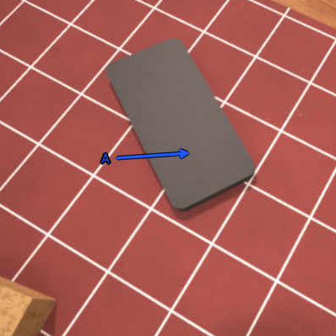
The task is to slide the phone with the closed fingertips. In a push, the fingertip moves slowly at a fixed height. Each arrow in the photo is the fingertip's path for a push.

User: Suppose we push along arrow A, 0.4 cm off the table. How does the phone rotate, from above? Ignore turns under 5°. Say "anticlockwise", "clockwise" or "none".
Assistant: anticlockwise
